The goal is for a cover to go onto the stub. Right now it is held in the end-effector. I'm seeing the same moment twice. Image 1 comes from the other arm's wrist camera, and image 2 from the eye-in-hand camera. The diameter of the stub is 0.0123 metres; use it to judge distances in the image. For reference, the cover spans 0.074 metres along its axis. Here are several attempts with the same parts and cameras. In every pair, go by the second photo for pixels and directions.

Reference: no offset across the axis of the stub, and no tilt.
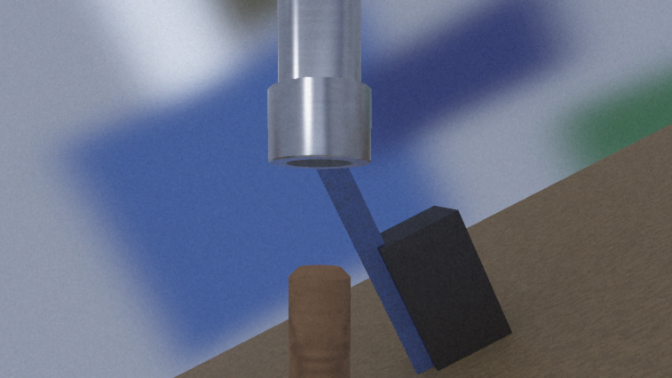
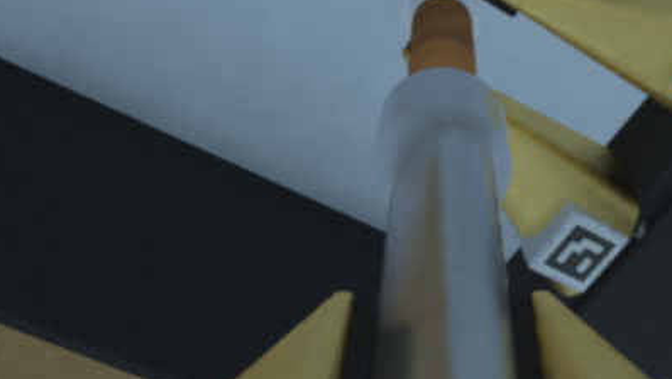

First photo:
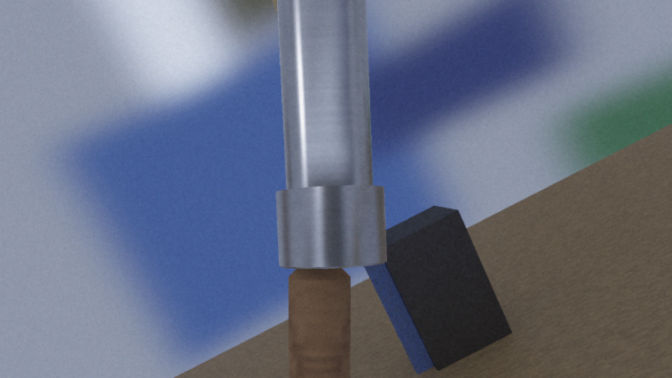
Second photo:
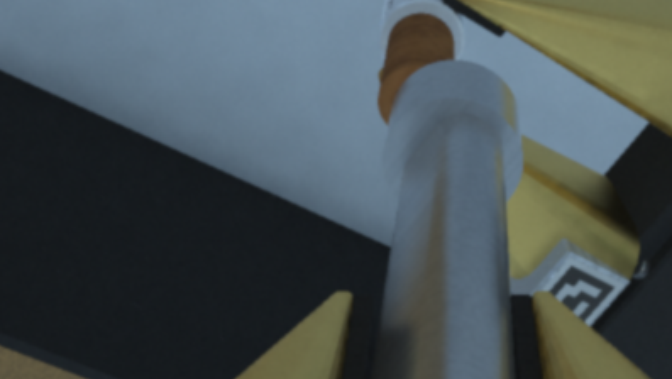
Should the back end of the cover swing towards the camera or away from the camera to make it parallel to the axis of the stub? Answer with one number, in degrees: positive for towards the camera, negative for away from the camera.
1.8
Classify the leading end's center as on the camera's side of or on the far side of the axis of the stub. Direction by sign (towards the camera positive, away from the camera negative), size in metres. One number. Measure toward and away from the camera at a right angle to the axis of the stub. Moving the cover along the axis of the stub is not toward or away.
-0.0012
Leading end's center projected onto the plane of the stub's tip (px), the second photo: (455, 115)

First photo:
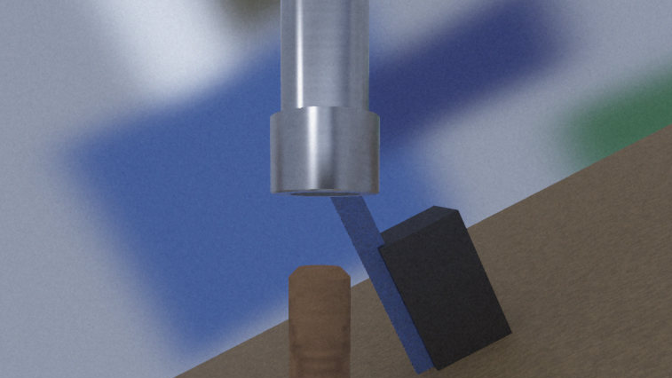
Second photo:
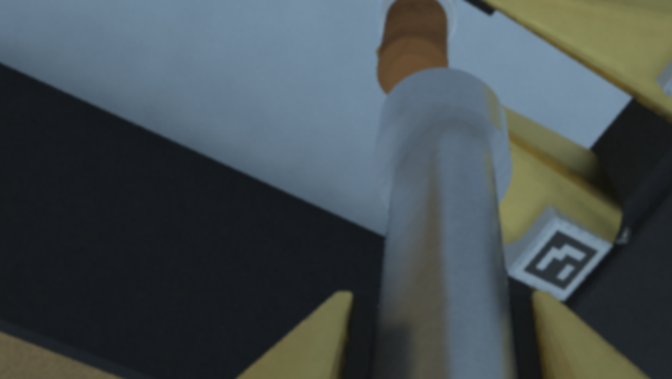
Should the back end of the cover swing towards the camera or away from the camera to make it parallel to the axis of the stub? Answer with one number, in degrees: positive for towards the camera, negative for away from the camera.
0.0
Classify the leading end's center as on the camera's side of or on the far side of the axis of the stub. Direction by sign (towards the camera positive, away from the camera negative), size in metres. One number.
-0.0023
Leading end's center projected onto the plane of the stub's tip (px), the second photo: (442, 90)
